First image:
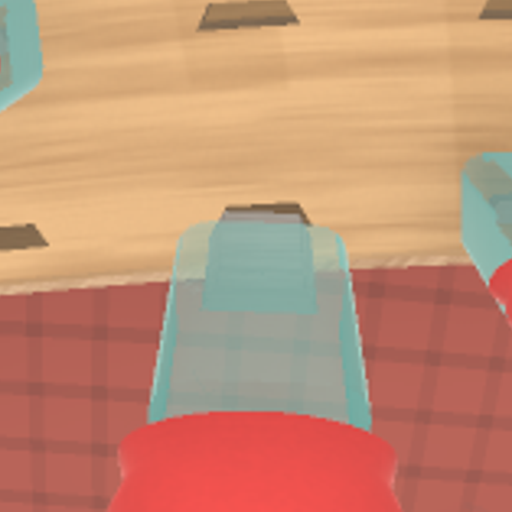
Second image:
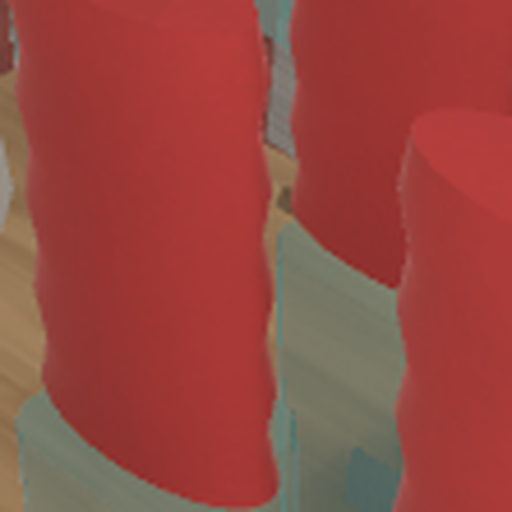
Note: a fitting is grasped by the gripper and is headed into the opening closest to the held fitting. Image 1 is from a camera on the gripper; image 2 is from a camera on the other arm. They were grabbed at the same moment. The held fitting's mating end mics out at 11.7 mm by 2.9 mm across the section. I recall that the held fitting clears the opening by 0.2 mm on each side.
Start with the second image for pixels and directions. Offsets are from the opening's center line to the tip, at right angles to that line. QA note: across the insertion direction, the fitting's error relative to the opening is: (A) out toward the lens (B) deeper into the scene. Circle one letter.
A
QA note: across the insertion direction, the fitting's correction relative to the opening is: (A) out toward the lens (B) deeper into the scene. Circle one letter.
B
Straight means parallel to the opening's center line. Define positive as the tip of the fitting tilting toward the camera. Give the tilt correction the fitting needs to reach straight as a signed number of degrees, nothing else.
-5
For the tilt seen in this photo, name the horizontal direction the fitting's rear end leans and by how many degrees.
Right, 6°
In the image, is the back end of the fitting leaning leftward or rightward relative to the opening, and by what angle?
Rightward, 6°
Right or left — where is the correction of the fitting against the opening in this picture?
Right
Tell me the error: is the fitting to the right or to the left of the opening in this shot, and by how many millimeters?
To the left, 1.1 millimeters
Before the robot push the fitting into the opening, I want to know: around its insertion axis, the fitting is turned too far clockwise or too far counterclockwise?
Too far clockwise
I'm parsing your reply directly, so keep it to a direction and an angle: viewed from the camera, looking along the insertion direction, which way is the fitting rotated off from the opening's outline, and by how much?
clockwise 6°
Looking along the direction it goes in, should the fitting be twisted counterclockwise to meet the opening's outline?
Yes.
